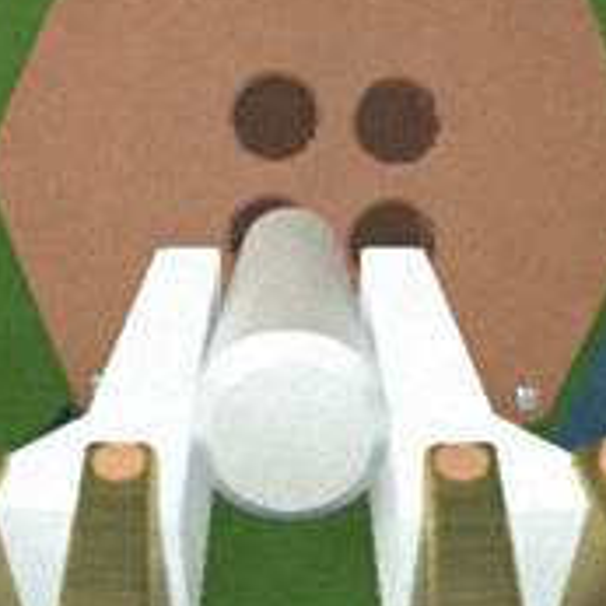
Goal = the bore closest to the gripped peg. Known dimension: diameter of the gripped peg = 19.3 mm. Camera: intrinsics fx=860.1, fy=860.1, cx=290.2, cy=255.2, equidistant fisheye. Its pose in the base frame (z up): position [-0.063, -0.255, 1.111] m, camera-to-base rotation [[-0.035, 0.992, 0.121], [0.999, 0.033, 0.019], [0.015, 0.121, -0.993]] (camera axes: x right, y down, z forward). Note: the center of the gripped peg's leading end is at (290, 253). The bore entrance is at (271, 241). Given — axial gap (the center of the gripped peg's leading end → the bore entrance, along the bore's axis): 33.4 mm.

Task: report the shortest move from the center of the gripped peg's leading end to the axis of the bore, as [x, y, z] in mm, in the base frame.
[1.1, -4.1, 0.0]
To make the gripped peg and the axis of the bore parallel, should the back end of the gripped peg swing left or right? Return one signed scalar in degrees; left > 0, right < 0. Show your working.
Leading end at (290, 253)
50 mm back along its center line: (290, 315)
If it were straight, that would be at (295, 295)
The difference has a component of 5.1 px left
At about 6.99 px/mm, that's 5.1 / 6.99 = 0.7 mm
Its back end leans asin(0.7 / 50) = 1° that way, so its leading end points right
Answer: -1
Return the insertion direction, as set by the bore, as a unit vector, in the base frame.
[0.00, 0.00, -1.00]
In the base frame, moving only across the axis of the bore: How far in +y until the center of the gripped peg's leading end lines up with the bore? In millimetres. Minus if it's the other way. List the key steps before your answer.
Move right ≈ -4.1 mm, along [-0.04, 1.00, 0.00]
Move down in the image ≈ 1.0 mm, along [1.00, 0.04, 0.00]
y: -4.1 × 1.0 + 1.0 × 0.04 = -4.1 mm
Answer: -4.1
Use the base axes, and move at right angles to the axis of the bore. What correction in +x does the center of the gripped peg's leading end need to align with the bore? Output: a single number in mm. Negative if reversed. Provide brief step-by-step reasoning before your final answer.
Move right ≈ -4.1 mm, along [-0.04, 1.00, 0.00]
Move down in the image ≈ 1.0 mm, along [1.00, 0.04, 0.00]
x: -4.1 × -0.04 + 1.0 × 1.0 = 1.2 mm
Answer: 1.2
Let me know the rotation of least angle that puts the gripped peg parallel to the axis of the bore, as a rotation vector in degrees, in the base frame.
[-1, -3, 0]
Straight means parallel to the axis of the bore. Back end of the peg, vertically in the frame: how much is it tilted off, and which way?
3°, down
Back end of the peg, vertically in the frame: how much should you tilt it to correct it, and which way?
3°, up
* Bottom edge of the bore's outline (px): (271, 283)
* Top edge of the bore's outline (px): (271, 198)
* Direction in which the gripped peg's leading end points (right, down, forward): [0.00, -0.18, 0.98]
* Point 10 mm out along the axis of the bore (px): (271, 245)
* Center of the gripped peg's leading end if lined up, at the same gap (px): (270, 258)
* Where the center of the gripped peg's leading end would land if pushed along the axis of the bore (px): (288, 237)
